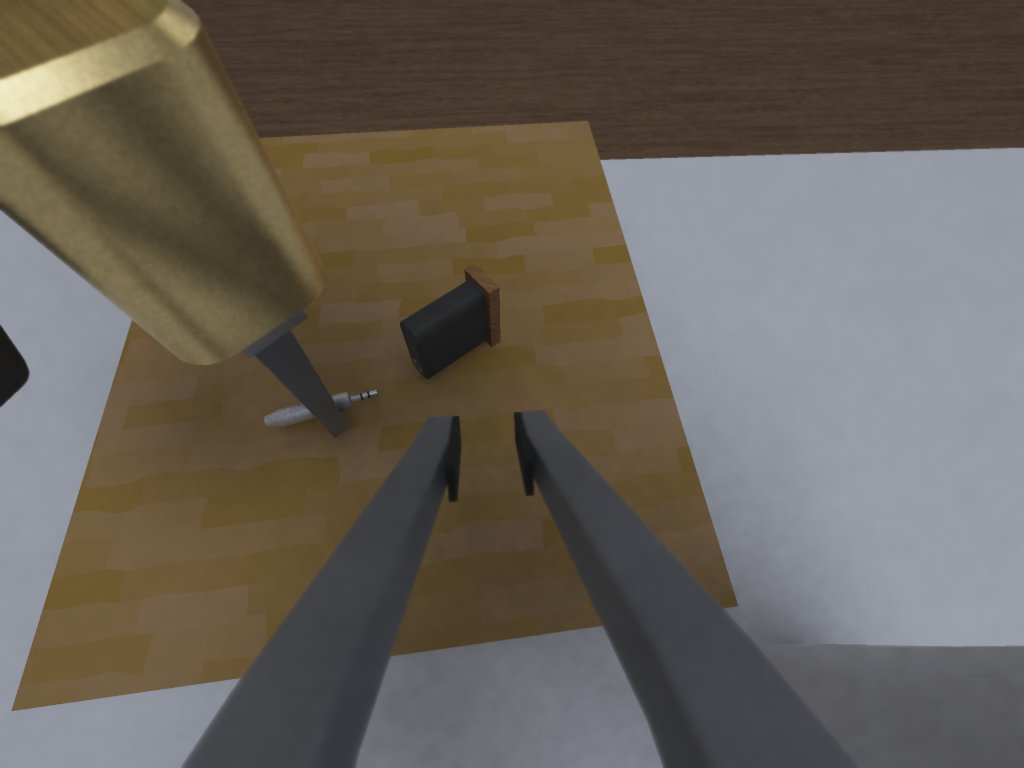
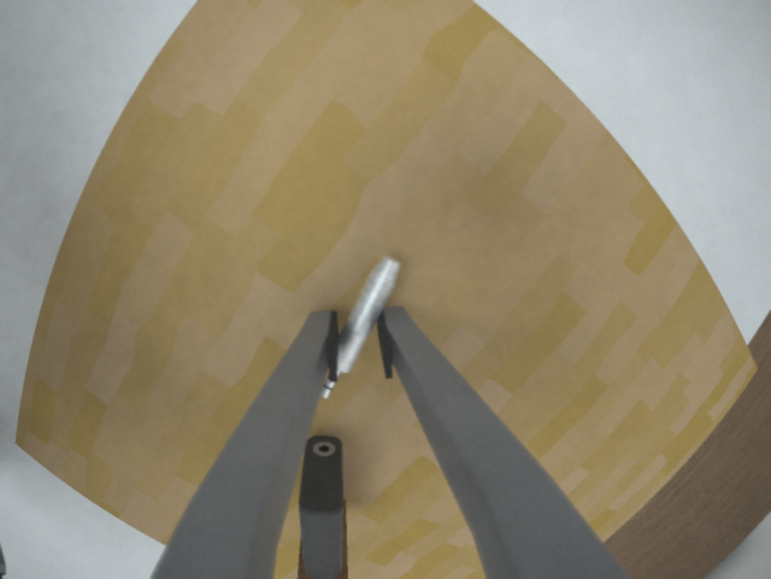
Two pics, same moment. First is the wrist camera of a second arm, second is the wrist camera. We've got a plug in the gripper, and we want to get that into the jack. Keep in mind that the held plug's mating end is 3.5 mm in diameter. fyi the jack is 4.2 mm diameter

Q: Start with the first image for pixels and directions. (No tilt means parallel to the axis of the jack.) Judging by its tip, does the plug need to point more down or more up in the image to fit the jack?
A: up
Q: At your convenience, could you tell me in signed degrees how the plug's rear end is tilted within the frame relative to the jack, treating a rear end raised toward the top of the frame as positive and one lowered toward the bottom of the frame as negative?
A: +18.9°
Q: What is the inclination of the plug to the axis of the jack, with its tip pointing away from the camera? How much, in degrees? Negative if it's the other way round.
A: -10.9
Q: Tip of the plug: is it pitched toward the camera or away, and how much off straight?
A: Toward, 10.9°
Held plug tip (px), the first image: [378, 392]
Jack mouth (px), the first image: [417, 365]
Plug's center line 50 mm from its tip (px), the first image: [275, 419]
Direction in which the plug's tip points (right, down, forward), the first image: [0.95, -0.26, 0.18]
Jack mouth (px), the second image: [324, 448]
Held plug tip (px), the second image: [323, 395]
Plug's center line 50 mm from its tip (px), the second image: [386, 271]
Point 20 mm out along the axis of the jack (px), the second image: [324, 406]
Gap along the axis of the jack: 0.0241 m
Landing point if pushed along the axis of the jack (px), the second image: [323, 447]
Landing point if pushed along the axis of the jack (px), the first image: [418, 366]
